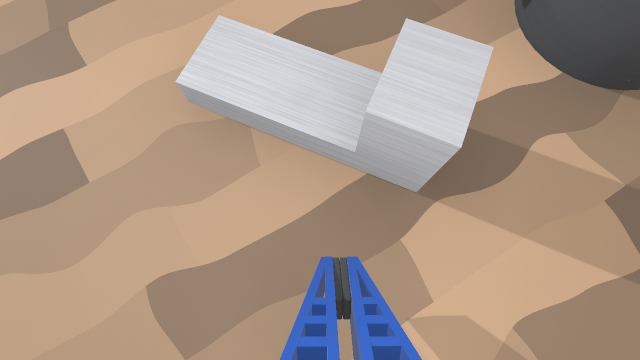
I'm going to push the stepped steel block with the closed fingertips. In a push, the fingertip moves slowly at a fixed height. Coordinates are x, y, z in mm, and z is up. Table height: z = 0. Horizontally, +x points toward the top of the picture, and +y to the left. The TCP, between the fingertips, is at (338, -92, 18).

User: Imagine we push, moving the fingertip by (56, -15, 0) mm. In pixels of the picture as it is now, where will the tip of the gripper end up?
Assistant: (375, 111)

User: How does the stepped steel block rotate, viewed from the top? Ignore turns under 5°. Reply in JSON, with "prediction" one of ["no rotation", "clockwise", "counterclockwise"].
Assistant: {"prediction": "counterclockwise"}
